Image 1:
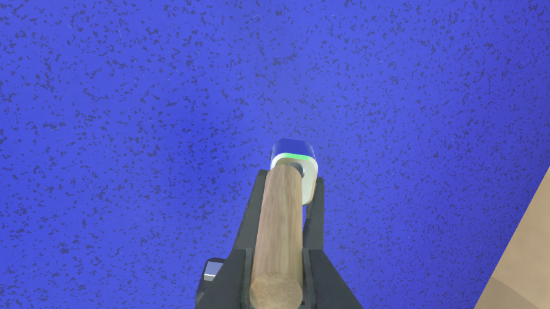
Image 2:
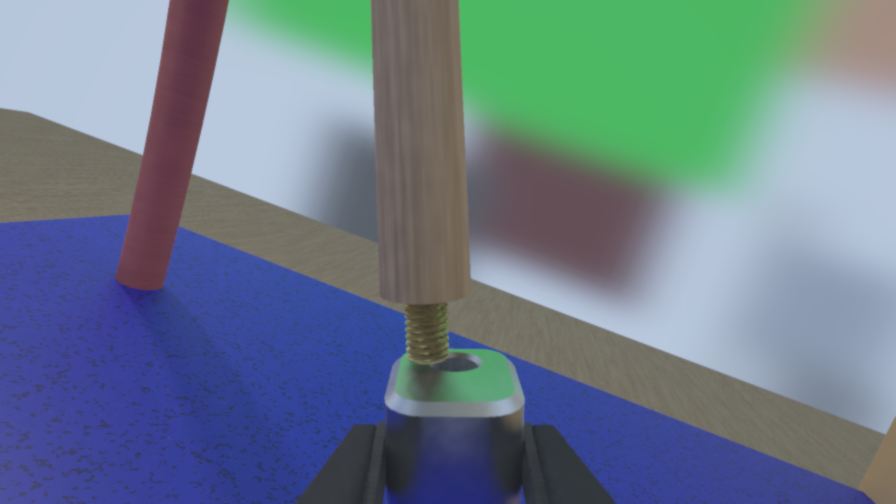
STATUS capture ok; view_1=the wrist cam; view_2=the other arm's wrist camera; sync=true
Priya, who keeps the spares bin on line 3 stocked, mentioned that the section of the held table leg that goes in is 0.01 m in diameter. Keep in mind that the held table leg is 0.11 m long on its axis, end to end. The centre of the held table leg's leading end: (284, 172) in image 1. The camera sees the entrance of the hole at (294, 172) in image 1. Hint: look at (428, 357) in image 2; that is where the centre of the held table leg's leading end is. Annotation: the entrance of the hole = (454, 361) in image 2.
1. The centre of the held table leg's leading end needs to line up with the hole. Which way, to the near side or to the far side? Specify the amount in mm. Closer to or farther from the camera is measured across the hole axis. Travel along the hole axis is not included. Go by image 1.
Far side, 0.6 mm
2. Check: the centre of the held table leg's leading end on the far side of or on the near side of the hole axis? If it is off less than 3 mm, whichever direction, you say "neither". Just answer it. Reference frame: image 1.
neither
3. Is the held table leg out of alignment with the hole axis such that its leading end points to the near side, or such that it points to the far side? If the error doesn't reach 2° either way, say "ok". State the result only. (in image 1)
ok
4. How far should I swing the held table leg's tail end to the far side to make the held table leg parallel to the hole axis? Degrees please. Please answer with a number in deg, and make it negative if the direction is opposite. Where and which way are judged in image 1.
1
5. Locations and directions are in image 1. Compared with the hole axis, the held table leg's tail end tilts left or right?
Left
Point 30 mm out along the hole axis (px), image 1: (296, 192)
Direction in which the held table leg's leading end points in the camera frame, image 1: [0.05, -0.31, 0.95]
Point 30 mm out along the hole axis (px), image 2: (455, 231)
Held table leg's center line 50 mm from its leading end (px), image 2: (419, 132)
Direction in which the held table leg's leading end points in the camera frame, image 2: [0.03, 0.98, 0.18]
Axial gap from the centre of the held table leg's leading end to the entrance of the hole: 1.3 mm
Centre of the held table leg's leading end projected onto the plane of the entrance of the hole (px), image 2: (428, 362)
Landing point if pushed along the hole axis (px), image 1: (284, 171)
